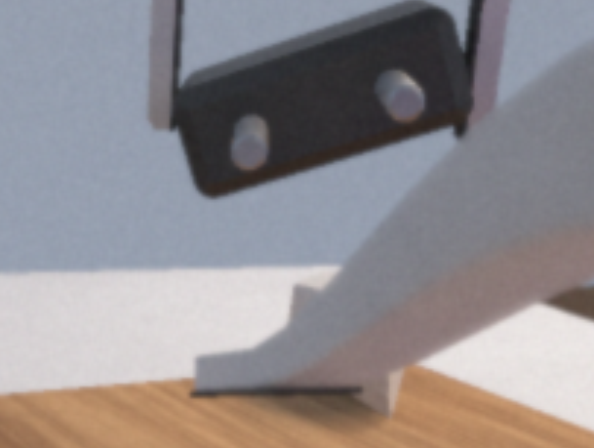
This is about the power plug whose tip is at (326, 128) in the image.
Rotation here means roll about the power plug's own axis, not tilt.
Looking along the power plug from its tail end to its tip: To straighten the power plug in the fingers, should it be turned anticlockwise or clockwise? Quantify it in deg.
anticlockwise, 20°

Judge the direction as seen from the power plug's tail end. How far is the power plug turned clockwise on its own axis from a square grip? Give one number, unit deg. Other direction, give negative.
20

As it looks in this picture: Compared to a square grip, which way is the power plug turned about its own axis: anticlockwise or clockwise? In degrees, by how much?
anticlockwise, 20°
